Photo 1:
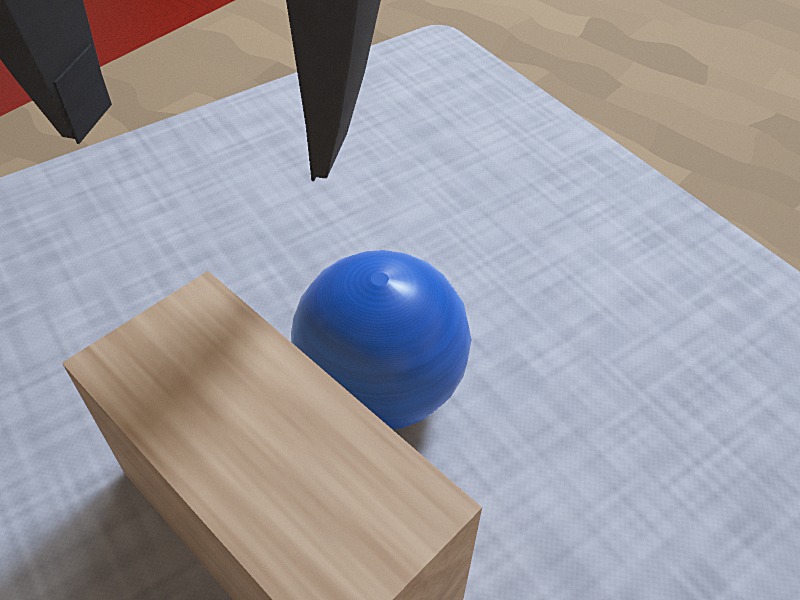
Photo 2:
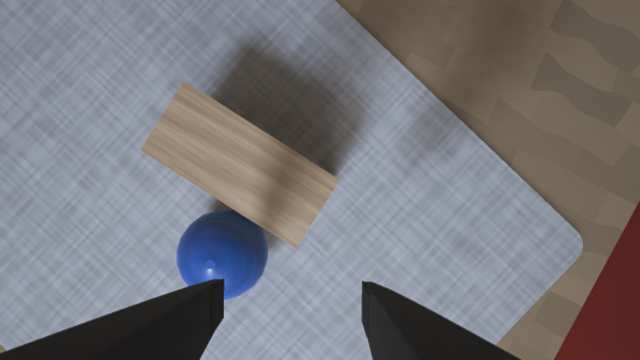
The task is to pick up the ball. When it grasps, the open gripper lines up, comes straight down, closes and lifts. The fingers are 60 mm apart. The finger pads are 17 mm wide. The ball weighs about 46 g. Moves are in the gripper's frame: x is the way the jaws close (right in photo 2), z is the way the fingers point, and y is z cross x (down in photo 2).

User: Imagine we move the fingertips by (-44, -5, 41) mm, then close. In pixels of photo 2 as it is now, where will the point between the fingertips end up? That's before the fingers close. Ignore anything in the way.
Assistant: (217, 264)

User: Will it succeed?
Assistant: No.
